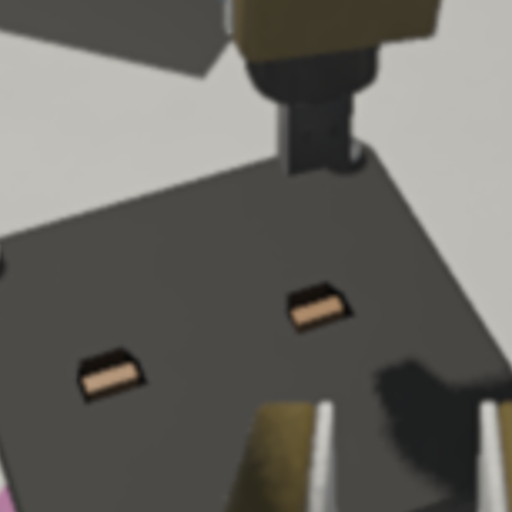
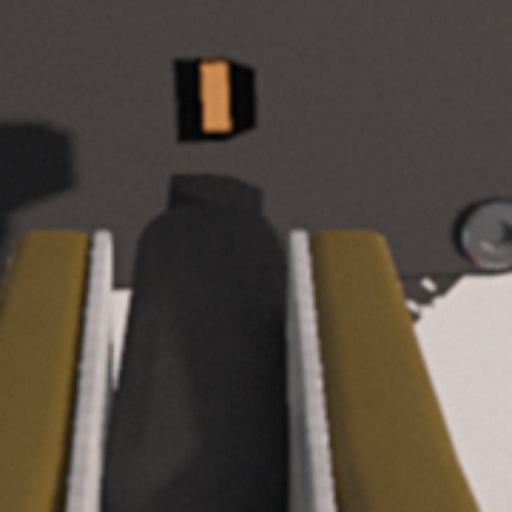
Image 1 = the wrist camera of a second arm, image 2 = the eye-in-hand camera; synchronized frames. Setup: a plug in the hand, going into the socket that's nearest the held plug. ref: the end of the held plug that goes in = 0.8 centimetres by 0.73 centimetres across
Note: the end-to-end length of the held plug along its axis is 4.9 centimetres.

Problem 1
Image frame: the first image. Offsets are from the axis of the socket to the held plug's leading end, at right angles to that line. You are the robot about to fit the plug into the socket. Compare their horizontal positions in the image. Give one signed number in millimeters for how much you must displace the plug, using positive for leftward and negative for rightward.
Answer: +0.8 mm
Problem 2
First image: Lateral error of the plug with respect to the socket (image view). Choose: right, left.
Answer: Right
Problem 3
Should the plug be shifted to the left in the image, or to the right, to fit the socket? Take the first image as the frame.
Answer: It should be shifted to the left.
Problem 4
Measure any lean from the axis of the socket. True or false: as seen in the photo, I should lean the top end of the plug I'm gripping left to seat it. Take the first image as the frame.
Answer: True
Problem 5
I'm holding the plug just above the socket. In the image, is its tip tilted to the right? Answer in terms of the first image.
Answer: No
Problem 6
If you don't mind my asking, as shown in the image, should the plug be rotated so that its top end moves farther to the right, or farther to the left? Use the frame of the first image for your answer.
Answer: Its top end should move 5° farther to the left.
